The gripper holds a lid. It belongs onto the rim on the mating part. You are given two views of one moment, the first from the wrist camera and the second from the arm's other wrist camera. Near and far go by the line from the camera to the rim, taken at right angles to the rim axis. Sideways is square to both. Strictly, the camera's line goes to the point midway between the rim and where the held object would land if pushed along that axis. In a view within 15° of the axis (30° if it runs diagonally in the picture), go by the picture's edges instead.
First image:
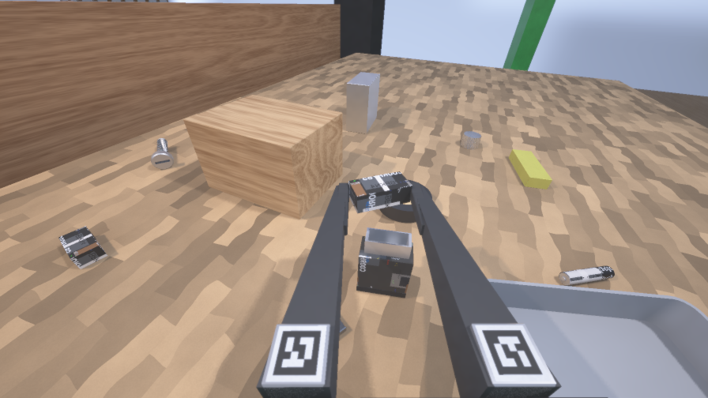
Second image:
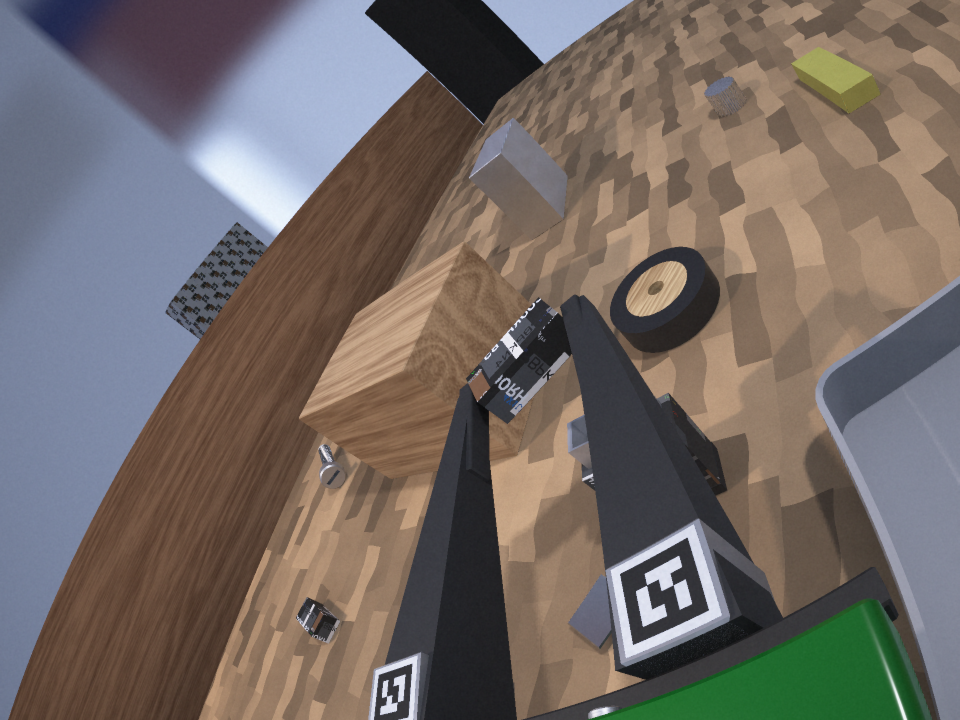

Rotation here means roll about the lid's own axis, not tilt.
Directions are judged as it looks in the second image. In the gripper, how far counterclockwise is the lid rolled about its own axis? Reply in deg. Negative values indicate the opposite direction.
18
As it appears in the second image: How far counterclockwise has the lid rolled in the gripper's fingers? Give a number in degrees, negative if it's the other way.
18
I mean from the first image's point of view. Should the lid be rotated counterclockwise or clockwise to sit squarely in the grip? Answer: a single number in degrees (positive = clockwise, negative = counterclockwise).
18
